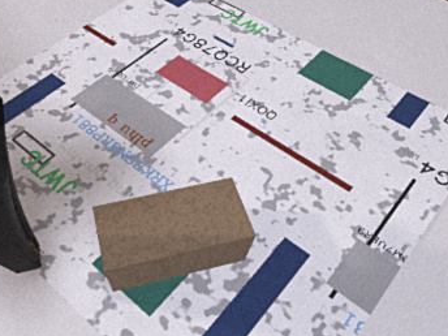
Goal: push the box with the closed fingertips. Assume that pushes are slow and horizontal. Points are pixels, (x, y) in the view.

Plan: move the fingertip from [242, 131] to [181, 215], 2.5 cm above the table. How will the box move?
It slides, and turns clockwise by about 15° (seen from above).
